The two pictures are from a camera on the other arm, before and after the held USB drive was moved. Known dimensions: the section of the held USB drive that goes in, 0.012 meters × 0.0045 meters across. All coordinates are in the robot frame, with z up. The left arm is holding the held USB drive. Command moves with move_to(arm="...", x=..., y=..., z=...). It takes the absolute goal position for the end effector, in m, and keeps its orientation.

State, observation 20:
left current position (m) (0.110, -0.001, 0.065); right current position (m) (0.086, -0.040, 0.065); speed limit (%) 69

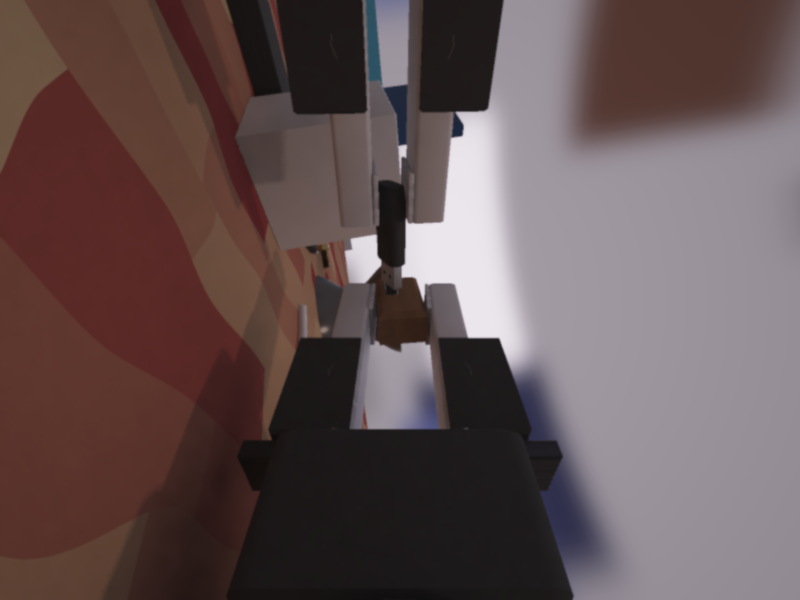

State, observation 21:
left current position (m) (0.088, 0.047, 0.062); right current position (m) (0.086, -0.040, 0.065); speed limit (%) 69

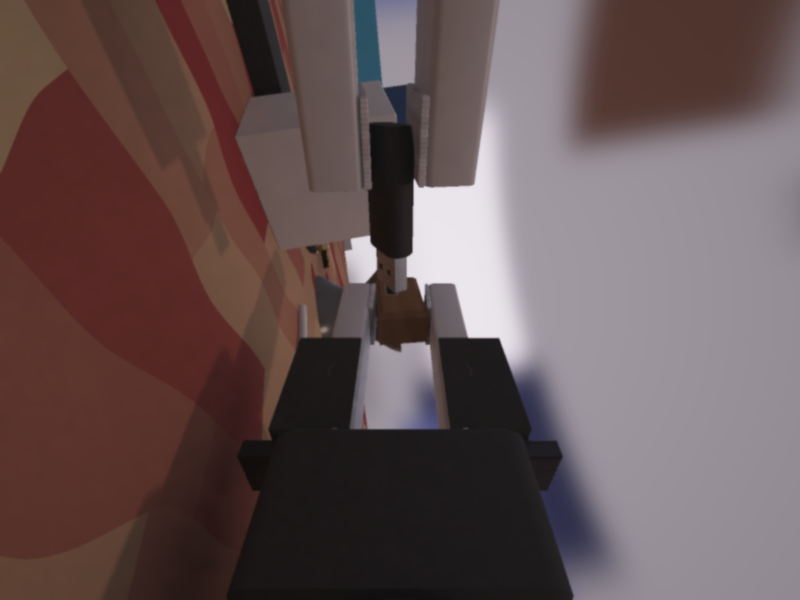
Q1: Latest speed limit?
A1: 69%
